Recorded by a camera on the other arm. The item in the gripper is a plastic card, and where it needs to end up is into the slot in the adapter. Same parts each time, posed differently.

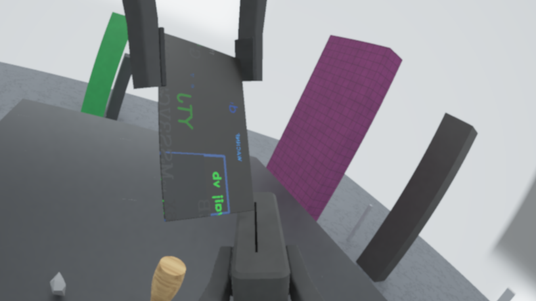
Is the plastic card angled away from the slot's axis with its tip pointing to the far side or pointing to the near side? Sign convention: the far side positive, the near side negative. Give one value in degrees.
-23
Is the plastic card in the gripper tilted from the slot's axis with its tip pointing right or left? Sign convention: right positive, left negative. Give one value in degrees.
2
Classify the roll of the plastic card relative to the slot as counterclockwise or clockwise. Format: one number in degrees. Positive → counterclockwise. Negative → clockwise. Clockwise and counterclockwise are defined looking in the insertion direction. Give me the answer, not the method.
-41
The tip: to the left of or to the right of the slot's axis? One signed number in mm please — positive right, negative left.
-20
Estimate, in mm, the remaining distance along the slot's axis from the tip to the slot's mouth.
11 mm

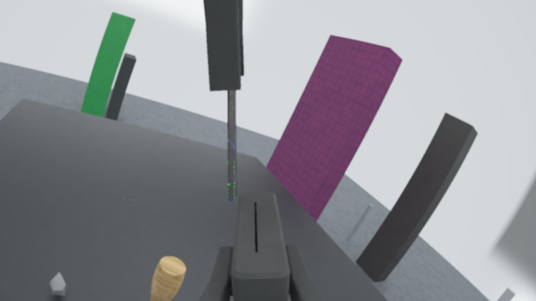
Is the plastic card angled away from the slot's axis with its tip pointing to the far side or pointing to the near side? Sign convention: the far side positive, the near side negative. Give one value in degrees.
-19
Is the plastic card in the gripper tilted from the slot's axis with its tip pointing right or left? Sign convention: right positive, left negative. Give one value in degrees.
-1
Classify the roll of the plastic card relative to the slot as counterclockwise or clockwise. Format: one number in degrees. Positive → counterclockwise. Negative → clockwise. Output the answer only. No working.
0
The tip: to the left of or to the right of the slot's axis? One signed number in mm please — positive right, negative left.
-11
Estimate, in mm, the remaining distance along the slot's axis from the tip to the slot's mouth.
9 mm

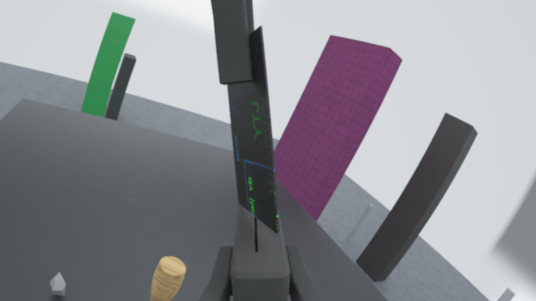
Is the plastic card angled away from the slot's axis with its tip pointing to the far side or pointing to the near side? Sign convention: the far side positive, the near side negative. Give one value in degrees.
-7
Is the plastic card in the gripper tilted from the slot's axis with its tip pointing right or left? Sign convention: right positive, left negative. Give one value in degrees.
4
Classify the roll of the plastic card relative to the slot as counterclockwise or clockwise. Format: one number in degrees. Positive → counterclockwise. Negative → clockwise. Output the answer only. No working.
21
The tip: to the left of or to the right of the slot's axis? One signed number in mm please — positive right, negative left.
0
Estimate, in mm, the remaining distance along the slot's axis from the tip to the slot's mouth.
4 mm

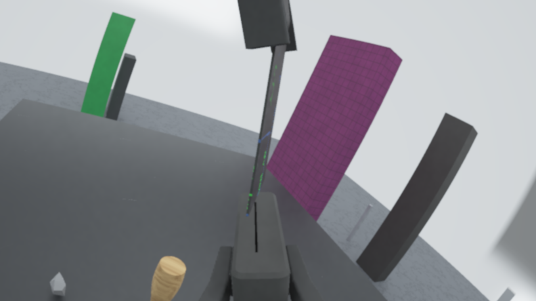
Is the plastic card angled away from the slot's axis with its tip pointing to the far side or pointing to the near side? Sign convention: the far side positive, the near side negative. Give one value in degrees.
-4
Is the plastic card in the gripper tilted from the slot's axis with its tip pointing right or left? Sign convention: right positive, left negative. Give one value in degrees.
-10
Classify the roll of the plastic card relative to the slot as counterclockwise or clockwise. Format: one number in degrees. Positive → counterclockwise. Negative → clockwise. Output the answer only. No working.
-9
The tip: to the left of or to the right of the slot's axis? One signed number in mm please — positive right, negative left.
1
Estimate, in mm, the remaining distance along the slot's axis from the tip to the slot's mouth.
20 mm

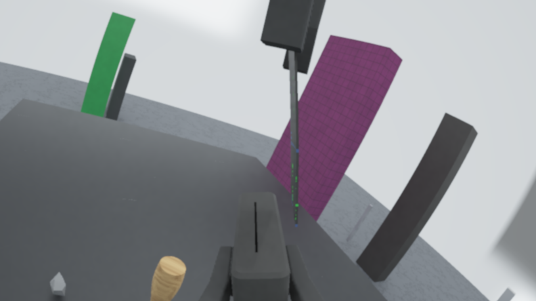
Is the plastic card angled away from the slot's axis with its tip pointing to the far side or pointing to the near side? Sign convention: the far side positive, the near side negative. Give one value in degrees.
-8
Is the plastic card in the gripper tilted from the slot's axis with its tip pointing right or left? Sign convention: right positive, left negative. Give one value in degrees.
1
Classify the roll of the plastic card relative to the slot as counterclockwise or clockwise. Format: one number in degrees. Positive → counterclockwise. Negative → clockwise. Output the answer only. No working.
-5
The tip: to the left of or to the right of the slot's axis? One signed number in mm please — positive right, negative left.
18
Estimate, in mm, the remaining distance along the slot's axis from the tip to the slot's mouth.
14 mm

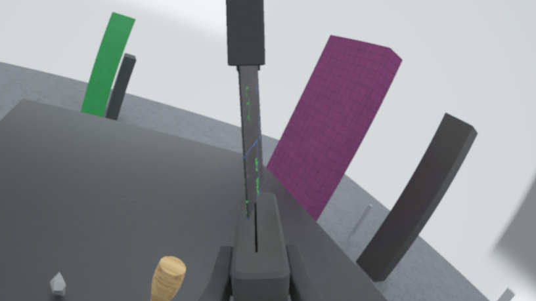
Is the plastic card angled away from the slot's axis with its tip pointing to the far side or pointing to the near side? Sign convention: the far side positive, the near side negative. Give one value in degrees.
-1
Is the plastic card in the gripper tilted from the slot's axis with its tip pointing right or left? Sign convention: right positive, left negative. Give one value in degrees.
2
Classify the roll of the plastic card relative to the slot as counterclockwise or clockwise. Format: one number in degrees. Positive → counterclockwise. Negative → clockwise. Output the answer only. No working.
-9
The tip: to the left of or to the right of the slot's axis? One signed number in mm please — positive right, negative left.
1
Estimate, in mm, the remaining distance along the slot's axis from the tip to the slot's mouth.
11 mm

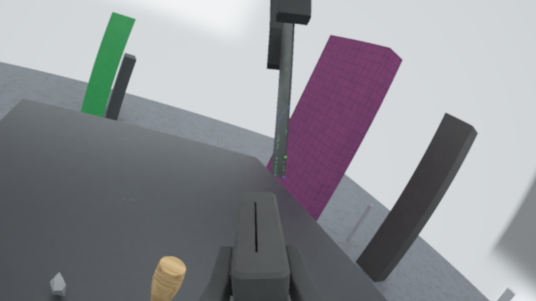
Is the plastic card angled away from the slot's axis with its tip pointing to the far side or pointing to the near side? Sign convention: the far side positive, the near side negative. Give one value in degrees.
-17
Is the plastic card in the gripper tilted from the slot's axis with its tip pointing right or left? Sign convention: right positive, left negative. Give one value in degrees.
-5
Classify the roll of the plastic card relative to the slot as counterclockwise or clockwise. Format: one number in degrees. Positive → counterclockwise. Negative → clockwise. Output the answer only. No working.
0
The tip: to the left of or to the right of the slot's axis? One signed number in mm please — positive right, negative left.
10
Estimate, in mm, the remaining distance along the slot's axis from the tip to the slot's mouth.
25 mm

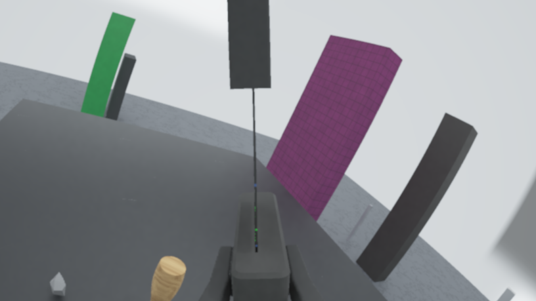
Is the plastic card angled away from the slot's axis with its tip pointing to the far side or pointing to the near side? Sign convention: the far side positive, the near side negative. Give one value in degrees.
0
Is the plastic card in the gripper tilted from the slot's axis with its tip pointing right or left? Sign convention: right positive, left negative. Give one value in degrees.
0
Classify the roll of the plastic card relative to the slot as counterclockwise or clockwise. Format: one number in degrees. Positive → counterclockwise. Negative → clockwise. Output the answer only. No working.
0
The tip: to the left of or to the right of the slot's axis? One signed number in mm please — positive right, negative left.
0
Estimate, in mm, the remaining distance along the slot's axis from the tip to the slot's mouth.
3 mm
